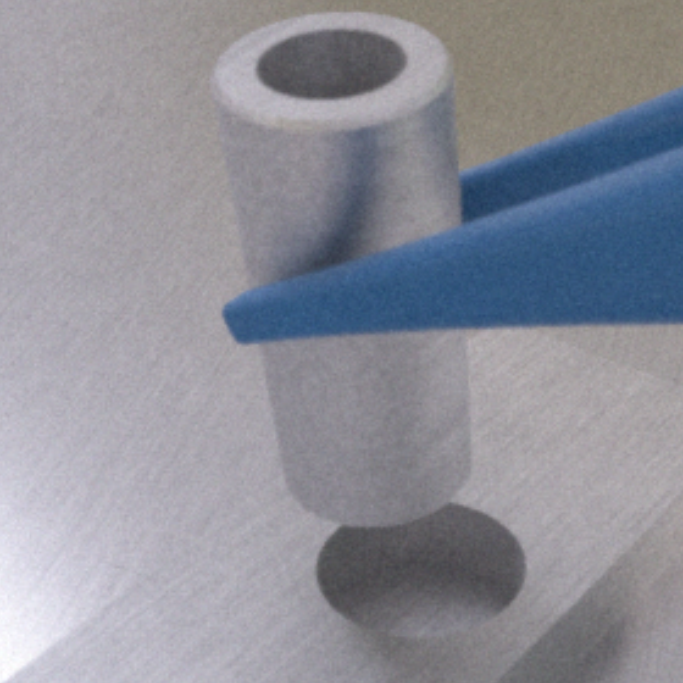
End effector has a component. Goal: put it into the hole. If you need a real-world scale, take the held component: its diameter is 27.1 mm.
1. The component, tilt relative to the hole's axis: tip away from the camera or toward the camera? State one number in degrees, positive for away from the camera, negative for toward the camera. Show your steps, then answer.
Tip at [378, 461]
50 mm back along its center line: [339, 132]
If it were straight, that would be at [357, 115]
The difference has a component of 14.7 px toward the camera
At about 3.57 px/mm, that's 14.7 / 3.57 = 4.1 mm
Its rear end leans asin(4.1 / 50) = 5° that way, so its tip points away from the camera
Answer: 5
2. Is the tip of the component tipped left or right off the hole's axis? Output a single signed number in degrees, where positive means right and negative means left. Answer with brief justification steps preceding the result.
Tip at [378, 461]
50 mm back along its center line: [339, 132]
If it were straight, that would be at [357, 115]
The difference has a component of 18.5 px left
At about 8.62 px/mm, that's 18.5 / 8.62 = 2.1 mm
Its rear end leans asin(2.1 / 50) = 2° that way, so its tip points right
Answer: 2
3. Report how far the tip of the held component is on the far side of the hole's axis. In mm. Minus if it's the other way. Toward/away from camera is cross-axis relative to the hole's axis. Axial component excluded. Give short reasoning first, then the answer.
Tip at [378, 461], hole at [421, 565]
Gap along the axis ≈ 15.9 mm
Pushed straight in, it lands at [383, 546]
Its miss has a component of 19.8 px away from the camera
Scale that way ≈ 4.28 px/mm
Offset = 19.8 / 4.28 = 4.6 mm
Answer: 4.6
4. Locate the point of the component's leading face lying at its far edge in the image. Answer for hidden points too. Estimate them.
[375, 402]
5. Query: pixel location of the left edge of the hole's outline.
[316, 569]
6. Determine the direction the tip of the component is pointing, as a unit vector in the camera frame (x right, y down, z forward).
[0.03, 0.65, 0.76]
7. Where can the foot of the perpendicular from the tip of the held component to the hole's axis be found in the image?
[418, 479]
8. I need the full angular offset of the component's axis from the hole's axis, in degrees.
5 degrees
